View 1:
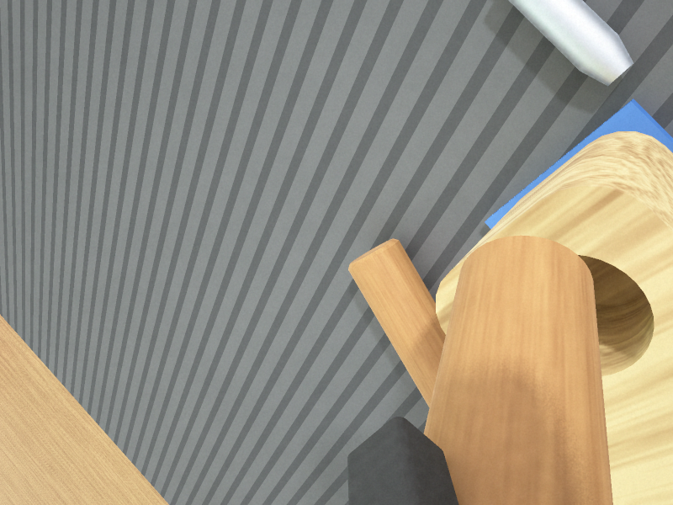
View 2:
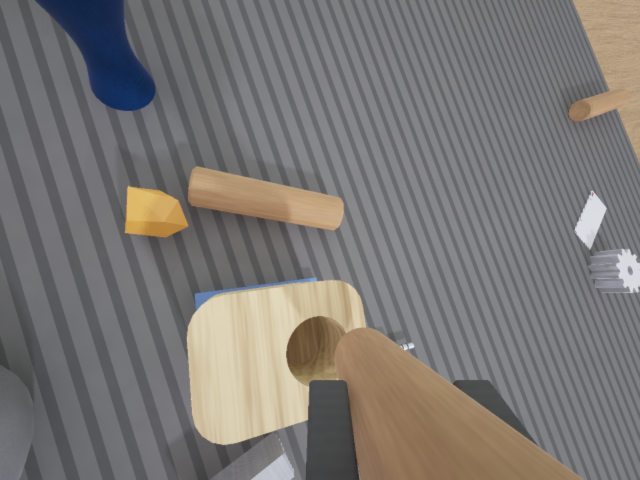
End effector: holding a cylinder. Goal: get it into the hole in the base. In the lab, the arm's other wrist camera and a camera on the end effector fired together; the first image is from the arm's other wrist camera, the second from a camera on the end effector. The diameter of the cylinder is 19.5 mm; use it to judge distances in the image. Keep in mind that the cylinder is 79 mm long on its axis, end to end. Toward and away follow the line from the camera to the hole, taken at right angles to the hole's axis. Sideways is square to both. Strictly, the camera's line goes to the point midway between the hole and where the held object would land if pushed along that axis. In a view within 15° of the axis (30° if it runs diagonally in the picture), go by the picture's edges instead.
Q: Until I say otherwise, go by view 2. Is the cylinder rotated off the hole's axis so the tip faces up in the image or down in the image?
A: up
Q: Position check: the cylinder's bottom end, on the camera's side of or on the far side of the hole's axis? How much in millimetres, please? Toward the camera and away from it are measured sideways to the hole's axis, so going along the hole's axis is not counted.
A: 11 mm to the far side
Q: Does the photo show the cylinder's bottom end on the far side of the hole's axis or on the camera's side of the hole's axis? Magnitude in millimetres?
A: 11 mm to the far side
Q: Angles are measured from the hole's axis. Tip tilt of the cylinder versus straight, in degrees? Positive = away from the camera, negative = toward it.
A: +17°
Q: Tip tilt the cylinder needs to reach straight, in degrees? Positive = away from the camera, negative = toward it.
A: -17°
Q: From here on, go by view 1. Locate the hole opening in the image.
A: [573, 317]
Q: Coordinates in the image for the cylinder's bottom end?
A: [523, 281]
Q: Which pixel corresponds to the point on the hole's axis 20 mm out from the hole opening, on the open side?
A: [548, 381]
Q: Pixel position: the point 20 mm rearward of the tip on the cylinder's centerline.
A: [516, 382]
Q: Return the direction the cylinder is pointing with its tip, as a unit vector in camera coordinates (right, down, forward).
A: [0.33, -0.60, 0.73]
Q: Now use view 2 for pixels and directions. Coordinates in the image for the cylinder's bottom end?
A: [364, 357]
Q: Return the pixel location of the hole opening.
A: [319, 350]
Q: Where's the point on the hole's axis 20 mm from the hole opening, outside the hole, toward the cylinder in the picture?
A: [343, 366]
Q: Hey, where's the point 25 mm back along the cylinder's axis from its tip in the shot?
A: [382, 385]
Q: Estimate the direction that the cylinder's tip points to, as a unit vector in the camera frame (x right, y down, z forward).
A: [0.00, 0.16, 0.99]
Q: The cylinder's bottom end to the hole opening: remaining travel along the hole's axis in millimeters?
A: 10 mm
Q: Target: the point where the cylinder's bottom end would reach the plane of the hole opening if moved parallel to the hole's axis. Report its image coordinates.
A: [350, 351]
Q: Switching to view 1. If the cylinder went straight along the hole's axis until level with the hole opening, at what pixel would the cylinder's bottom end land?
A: [538, 258]
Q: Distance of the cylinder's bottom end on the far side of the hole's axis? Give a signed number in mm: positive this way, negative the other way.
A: -8
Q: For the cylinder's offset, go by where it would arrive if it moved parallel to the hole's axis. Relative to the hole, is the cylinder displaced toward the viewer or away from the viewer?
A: Toward the viewer
